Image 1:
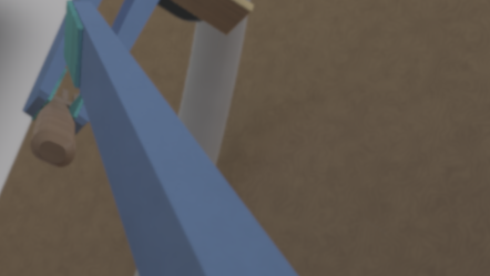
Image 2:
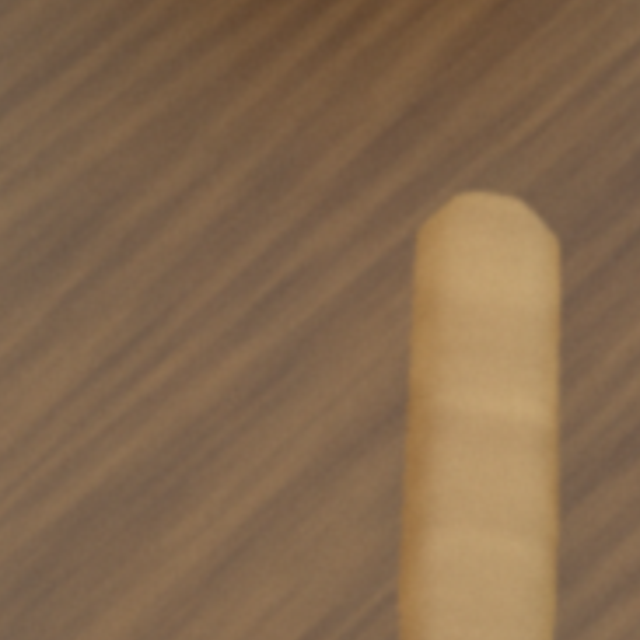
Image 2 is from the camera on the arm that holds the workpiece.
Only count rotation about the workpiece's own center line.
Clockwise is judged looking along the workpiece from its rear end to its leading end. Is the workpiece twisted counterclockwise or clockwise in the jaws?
Clockwise
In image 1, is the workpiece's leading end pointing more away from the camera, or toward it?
Toward
